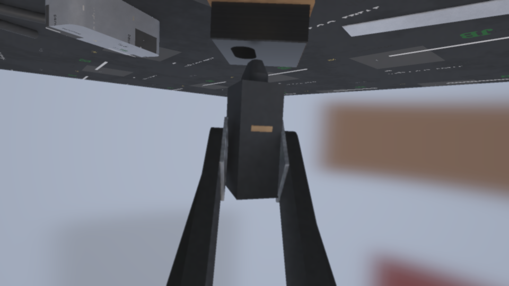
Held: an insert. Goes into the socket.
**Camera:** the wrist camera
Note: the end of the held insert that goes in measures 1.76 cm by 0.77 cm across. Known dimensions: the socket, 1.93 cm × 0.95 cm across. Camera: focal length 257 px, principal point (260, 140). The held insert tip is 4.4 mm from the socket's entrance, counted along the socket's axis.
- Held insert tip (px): (254, 62)
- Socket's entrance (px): (244, 53)
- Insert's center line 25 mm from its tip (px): (251, 125)
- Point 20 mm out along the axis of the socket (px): (241, 102)
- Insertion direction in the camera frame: [0.05, -1.00, -0.07]
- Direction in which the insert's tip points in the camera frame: [0.05, -1.00, -0.07]
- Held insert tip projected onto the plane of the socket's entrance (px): (255, 50)
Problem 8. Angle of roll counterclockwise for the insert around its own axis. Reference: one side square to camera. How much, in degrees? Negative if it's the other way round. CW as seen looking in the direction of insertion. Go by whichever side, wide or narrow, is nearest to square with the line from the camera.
-17
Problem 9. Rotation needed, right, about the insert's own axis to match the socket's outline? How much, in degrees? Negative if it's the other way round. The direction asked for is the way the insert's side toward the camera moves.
-21
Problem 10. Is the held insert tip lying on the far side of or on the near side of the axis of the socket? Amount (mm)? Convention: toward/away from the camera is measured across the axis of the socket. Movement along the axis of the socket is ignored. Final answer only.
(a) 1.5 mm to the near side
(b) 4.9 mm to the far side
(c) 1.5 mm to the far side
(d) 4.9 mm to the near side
d
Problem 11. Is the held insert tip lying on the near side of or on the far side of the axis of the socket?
Near side
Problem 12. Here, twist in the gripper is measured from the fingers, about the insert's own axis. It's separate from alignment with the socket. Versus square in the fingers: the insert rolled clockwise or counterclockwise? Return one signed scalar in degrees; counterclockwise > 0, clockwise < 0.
-14
